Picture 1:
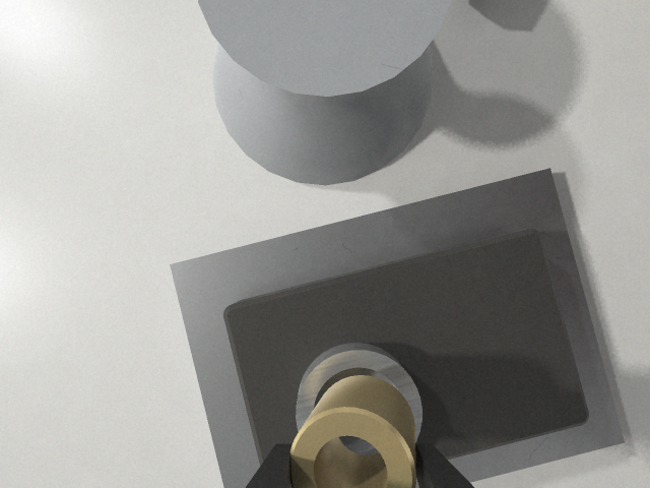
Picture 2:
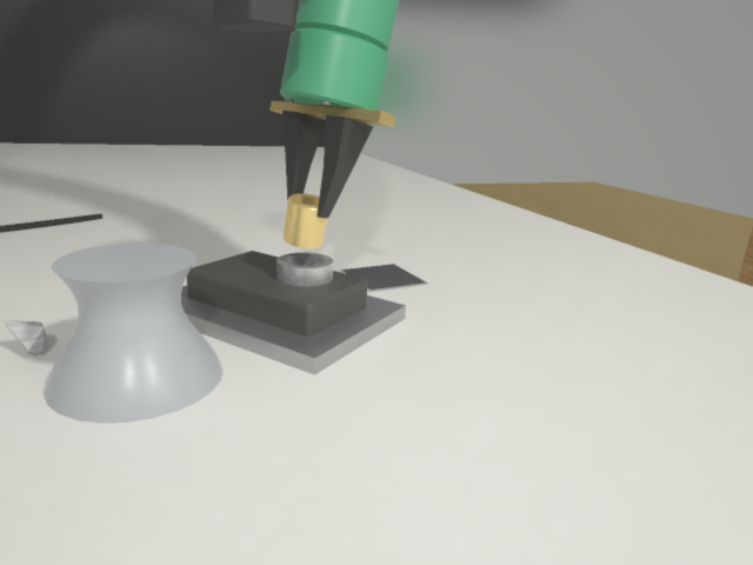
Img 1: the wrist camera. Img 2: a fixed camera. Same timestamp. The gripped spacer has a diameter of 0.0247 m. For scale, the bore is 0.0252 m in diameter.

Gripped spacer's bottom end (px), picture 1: (364, 425)
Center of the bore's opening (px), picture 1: (359, 413)
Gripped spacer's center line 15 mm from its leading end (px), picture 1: (356, 450)
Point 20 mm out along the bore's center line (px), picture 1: (366, 443)
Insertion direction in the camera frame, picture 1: [0.00, 0.03, 1.00]
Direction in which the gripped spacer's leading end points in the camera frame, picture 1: [0.20, 0.03, 0.98]
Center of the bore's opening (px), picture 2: (305, 260)
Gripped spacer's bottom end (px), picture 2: (303, 239)
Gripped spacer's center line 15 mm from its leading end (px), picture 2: (306, 217)
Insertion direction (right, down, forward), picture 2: [-0.05, 0.95, 0.32]
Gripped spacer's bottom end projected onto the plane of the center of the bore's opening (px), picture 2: (303, 260)
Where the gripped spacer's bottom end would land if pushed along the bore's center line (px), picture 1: (359, 408)
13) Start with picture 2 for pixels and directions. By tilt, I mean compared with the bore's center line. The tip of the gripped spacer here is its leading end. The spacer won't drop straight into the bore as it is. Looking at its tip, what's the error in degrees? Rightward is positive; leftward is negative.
-7°
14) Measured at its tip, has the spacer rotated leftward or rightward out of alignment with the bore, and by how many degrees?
Leftward, 7°
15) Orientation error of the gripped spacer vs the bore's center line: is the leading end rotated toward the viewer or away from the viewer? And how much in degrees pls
9° away
